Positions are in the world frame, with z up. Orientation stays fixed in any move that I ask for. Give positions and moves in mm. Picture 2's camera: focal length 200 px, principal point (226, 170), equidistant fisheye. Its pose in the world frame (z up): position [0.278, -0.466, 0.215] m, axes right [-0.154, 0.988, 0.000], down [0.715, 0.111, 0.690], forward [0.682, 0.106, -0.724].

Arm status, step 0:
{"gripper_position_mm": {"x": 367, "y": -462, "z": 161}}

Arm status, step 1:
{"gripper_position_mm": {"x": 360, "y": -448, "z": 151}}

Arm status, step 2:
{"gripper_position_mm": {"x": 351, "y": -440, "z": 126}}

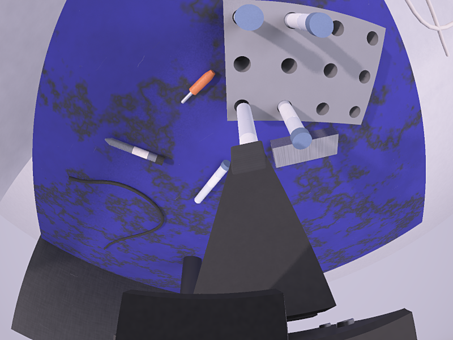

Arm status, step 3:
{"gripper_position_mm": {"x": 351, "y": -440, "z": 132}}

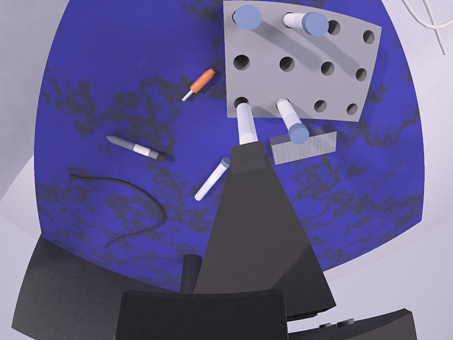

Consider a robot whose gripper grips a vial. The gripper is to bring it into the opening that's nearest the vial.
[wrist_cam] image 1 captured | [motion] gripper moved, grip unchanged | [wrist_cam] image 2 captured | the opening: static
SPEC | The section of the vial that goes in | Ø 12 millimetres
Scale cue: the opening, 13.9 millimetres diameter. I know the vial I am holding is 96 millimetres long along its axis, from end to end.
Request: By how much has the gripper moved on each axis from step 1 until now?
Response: {"x": -9, "y": 8, "z": -19}
